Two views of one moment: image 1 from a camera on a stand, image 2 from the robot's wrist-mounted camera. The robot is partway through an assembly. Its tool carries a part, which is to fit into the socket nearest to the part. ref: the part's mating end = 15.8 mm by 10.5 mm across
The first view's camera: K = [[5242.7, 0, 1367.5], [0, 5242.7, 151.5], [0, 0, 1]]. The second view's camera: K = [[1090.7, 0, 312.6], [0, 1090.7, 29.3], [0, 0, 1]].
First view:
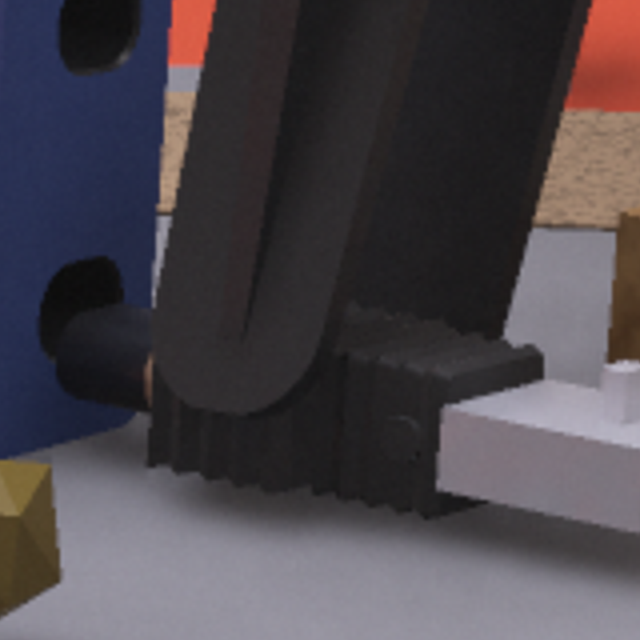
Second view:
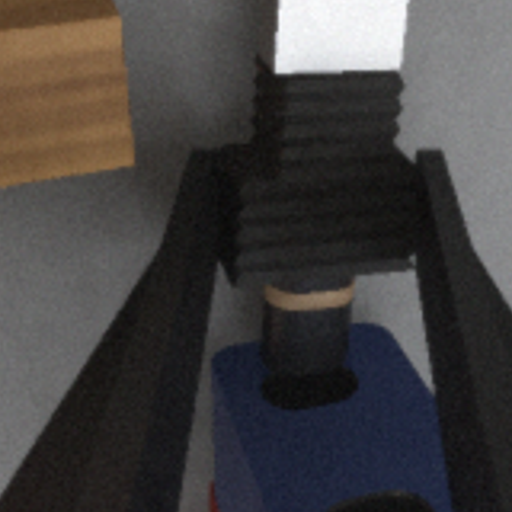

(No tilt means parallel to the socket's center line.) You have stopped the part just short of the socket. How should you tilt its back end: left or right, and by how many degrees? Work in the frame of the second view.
Left, 4°

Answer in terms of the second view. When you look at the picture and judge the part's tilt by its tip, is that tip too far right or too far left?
The tip is too far left.

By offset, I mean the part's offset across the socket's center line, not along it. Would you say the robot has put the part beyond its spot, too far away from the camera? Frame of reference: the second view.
Yes

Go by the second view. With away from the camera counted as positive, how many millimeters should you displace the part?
-4.2 mm

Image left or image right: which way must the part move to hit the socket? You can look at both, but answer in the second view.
Image right

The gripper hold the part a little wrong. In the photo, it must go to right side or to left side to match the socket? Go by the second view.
Right side

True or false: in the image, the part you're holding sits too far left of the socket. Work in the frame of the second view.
True

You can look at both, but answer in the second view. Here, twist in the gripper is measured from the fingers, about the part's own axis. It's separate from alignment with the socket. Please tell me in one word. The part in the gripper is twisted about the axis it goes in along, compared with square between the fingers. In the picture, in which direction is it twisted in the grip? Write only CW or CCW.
CCW

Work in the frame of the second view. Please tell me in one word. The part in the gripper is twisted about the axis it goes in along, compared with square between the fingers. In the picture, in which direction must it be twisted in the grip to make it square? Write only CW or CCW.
CW

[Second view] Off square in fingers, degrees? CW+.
-19°
